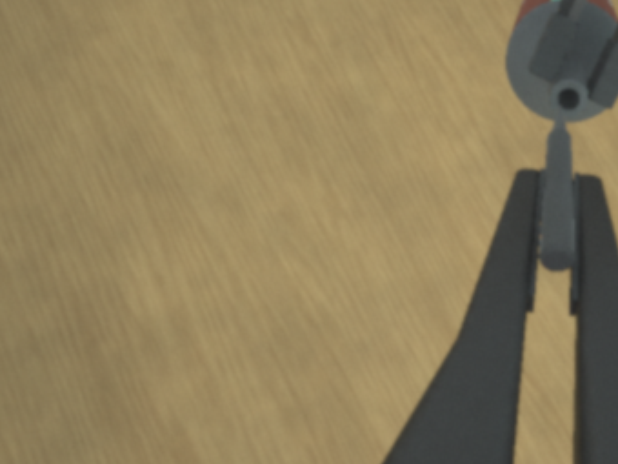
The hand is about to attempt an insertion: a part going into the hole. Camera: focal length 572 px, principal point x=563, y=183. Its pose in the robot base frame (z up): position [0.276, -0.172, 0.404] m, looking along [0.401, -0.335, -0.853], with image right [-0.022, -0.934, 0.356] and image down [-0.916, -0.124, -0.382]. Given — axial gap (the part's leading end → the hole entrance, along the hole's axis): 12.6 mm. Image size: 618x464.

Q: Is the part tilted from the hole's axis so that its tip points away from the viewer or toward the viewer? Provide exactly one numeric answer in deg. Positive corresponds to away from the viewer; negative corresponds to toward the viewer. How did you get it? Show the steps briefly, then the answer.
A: If it were straight, the part would be seen about 20° from end-on
It's seen about 22° from end-on
Its rear end leans 22 - 20 = 2° away from the viewer, so its tip points toward the viewer
So: -2
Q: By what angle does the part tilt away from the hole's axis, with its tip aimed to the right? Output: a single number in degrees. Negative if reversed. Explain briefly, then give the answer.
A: Tip at x=559, y=106
50 mm back along its center line: x=558, y=180
If it were straight, that would be at x=558, y=176
The difference has a component of 0.2 px to the left
At about 3.95 px/mm, that's 0.2 / 3.95 = 0.1 mm
Its rear end leans asin(0.1 / 50) = 0° that way
So: 0
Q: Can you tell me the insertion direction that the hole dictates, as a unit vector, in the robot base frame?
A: [0.78, -0.24, -0.57]
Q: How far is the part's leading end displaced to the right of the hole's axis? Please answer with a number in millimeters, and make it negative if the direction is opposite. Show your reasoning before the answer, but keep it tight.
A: Tip at x=559, y=106, hole at x=568, y=99
Gap along the axis ≈ 12.6 mm
Pushed straight in, it lands at x=560, y=94
Its miss has a component of 8.5 px to the left
Scale that way ≈ 2.86 px/mm
Offset = 8.5 / 2.86 = 3.0 mm
So: -3.0
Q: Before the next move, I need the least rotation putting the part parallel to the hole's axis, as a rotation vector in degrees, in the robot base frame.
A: [0, 2, -1]
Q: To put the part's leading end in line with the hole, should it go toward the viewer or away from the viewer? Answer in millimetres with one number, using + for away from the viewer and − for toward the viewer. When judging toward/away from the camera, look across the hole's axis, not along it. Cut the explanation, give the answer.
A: 1.9
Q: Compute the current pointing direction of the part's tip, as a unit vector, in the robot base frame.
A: [0.80, -0.23, -0.55]
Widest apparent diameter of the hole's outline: 23 px
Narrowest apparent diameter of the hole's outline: 22 px
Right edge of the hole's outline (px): x=580, y=99
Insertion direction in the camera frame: [0.00, -0.47, 0.88]
